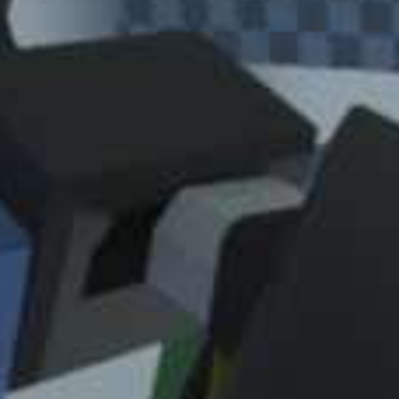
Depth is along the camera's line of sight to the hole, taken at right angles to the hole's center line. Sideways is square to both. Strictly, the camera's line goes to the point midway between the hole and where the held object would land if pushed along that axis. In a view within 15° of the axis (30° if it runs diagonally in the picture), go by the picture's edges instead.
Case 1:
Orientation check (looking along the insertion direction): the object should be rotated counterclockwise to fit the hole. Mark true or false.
True

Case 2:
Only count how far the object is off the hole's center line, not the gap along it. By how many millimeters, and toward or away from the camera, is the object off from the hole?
4 mm away from the camera.

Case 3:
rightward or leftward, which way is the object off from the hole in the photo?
rightward

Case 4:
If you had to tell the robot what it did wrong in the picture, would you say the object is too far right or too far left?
I'd say it's too far right.

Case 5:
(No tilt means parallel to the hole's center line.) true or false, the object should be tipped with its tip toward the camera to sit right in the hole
true

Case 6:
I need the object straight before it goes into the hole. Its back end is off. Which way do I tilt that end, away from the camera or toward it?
Away from the camera.

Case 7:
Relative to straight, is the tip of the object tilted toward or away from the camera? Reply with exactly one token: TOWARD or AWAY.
AWAY

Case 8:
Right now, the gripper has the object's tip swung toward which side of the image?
Left
